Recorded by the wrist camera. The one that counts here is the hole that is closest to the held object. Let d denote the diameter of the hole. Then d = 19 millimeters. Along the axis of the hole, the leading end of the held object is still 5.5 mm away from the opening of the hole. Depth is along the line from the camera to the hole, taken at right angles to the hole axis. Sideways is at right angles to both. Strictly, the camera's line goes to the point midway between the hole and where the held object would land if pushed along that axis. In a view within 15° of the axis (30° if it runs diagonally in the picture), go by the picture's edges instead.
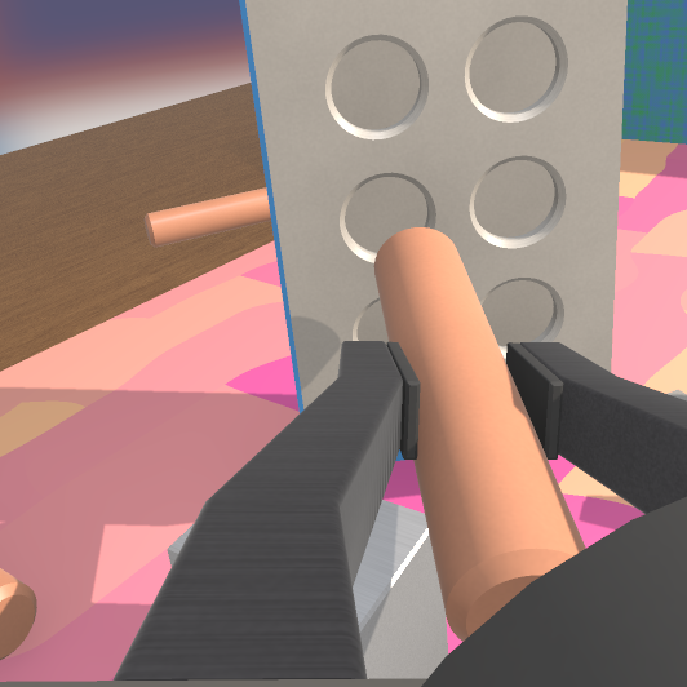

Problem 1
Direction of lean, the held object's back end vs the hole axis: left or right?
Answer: left

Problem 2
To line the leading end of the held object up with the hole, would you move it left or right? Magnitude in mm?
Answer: left, 1.9 mm

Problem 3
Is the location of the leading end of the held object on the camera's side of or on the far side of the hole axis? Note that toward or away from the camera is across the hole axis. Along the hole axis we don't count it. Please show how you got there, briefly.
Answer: Tip at (415, 261), hole at (388, 219)
Gap along the axis ≈ 5.5 mm
Pushed straight in, it lands at (411, 252)
Its miss has a component of 39.6 px away from the camera
Scale that way ≈ 4.12 px/mm
Offset = 39.6 / 4.12 = 9.6 mm
So: far side

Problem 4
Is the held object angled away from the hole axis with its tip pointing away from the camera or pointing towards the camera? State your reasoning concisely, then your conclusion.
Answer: If it were straight, the held object would be seen about 25° from end-on
It's seen about 28° from end-on
Its back end leans 28 - 25 = 3° away from the camera, so its tip points towards the camera
So: towards
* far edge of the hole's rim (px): (403, 255)
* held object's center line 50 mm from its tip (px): (459, 400)
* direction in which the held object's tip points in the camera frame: [-0.02, -0.47, 0.88]
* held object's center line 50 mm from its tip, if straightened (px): (467, 379)
